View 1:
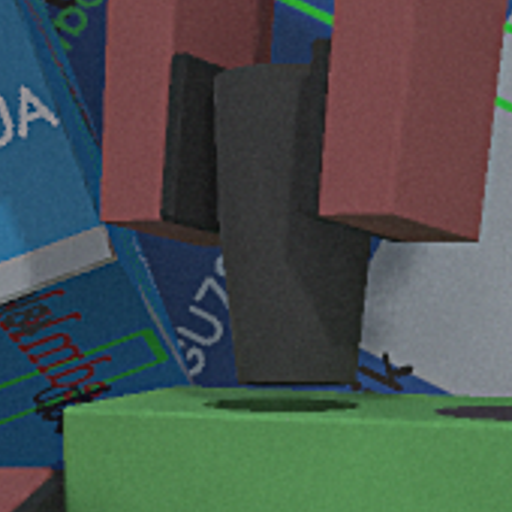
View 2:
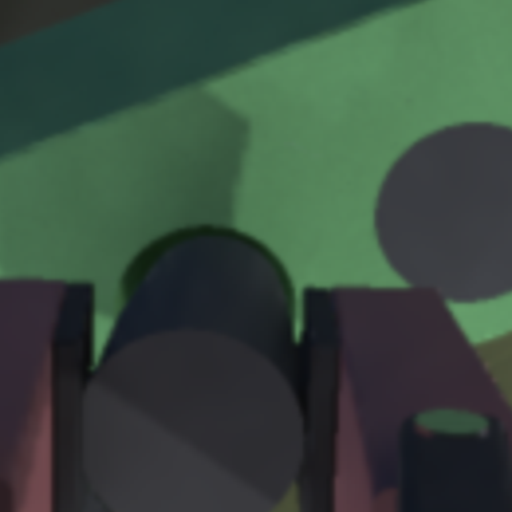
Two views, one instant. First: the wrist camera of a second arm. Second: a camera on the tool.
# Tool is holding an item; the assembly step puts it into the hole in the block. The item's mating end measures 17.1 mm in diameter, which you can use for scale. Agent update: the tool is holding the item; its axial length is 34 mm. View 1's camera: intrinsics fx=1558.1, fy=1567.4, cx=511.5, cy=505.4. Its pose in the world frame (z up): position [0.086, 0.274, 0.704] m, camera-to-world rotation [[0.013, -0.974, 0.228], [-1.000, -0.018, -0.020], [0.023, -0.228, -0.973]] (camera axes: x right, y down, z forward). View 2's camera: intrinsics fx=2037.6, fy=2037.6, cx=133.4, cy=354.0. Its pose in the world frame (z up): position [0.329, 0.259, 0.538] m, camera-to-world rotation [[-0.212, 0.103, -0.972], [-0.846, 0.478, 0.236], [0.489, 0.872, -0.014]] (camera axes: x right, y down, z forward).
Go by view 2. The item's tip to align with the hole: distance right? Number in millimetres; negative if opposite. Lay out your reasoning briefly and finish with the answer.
Tip at (213,303), hole at (205,310)
Gap along the axis ≈ 2.3 mm
Pushed straight in, it lands at (213,293)
Its miss has a component of 8.4 px right
Scale that way ≈ 10.46 px/mm
Offset = 8.4 / 10.46 = 0.8 mm
So: -0.8
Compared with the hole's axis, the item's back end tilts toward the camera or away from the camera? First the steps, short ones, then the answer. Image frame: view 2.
If it were straight, the item would be seen about 23° from end-on
It's seen about 19° from end-on
Its back end leans 23 - 19 = 4° toward the camera, so its tip points away from the camera
So: Toward
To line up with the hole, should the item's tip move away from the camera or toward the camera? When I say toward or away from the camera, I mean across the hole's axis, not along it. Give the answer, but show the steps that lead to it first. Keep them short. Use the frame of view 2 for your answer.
View 2: tip at (213,303), hole at (205,310)
View 1: tip at (297,384), hole at (282,404)
Let g be the gap along the axis, d the offset away from view 2's camera, and s the offset to the right in view 2
s ≈ 0.8 mm
In view 2 it looks -0.7 mm out along the axis: 0.4 g + 0.92 d = -0.7
In view 1 it looks 2.4 mm out along the axis: 1.0 g - 0.07 d - 0.05 s = 2.4
Solving: g = 2.3 mm, d = -1.8 mm
So: Away
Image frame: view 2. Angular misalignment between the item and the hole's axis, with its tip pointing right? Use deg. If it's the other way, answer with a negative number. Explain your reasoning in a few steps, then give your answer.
Tip at (213,303)
30 mm back along its center line: (192,420)
If it were straight, that would be at (220,450)
The difference has a component of 26.9 px left
At about 12.37 px/mm, that's 26.9 / 12.37 = 2.2 mm
Its back end leans asin(2.2 / 30) = 4° that way, so its tip points right
So: 4
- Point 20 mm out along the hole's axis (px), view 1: (282,223)
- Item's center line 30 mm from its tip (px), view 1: (295,115)
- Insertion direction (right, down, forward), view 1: [-0.02, 0.99, 0.15]
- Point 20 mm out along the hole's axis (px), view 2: (209,402)
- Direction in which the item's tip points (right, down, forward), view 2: [0.09, -0.34, 0.94]
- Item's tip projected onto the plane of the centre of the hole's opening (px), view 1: (297,404)
